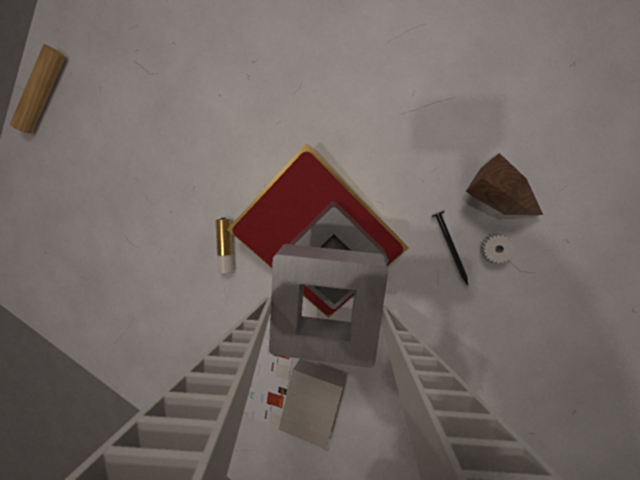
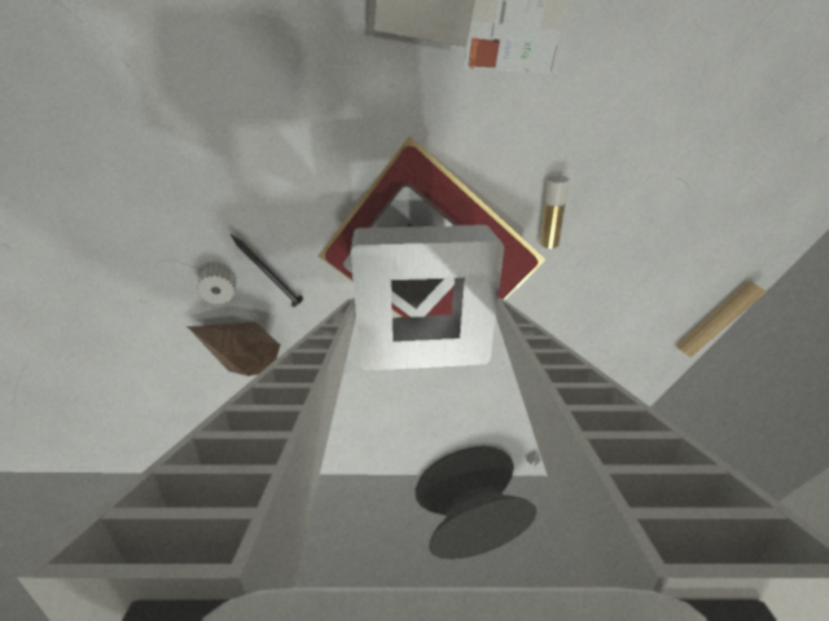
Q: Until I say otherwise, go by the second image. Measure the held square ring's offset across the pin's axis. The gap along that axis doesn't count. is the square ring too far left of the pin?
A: no
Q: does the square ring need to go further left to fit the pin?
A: yes
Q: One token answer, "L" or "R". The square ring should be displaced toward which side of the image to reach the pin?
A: L
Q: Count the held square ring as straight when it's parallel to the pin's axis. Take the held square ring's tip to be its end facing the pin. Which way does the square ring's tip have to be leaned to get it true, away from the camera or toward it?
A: Away
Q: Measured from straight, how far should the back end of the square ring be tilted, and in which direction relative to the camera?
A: 4°, toward the camera
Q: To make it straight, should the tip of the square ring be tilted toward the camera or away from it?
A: The tip should be tilted 4° away from the camera.
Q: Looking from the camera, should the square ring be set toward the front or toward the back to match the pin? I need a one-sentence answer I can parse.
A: It should be set toward the back.
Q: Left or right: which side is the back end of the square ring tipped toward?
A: Right
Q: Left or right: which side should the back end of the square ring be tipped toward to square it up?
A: Left
